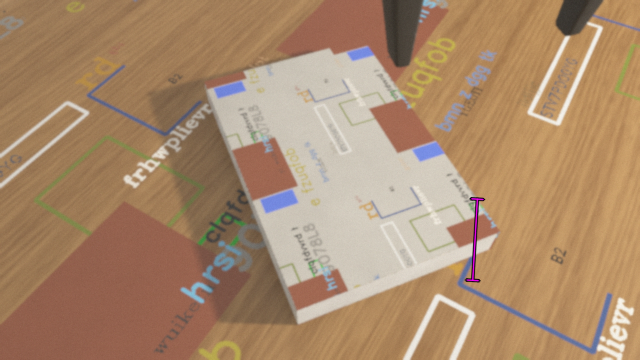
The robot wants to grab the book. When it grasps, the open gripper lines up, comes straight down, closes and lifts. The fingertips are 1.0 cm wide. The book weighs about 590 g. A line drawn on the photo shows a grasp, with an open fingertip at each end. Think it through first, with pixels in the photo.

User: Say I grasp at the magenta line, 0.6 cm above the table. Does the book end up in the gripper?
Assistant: Open fingertips: [472, 280] and [477, 199]
Way in: clear.
The fingers overlap it by 1.8 cm from their tips.
They meet a corner or a slope.
That's too steep for friction to hold.
Answer: No
